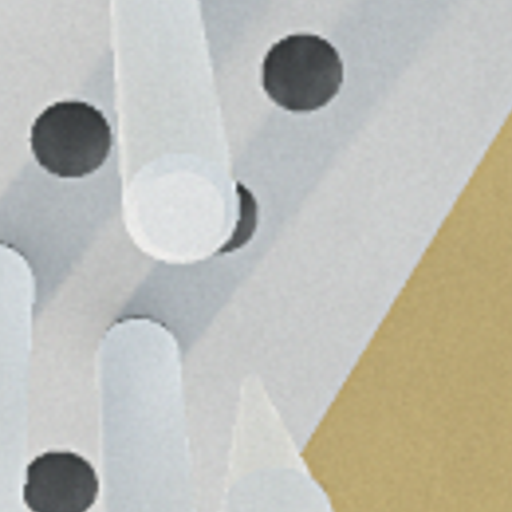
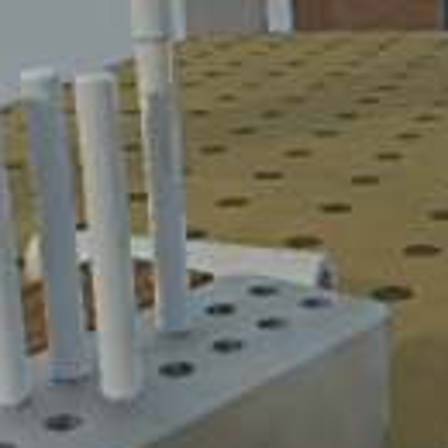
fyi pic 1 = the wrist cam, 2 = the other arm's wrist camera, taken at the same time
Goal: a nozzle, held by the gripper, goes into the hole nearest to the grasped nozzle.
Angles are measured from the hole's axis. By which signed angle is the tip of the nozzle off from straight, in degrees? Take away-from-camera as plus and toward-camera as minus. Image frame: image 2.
-2°

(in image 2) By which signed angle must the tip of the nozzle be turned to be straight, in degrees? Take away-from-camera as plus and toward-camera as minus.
+2°
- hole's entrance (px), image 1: [218, 215]
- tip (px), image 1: [251, 383]
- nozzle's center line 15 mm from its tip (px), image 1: [263, 455]
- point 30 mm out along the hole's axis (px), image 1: [238, 329]
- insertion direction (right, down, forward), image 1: [0.01, -0.29, 0.96]
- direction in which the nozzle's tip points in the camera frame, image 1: [0.02, -0.26, 0.97]
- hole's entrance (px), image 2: [177, 369]
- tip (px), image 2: [165, 172]
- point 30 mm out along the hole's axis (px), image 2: [168, 230]
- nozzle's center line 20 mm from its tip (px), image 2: [156, 71]
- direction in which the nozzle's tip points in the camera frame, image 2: [0.11, 0.95, 0.28]
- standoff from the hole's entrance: 41.9 mm
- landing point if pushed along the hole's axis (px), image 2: [178, 369]
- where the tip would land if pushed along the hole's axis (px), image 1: [221, 215]

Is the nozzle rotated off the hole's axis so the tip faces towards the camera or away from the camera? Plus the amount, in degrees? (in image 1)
2° away

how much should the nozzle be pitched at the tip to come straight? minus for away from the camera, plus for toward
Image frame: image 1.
+2°
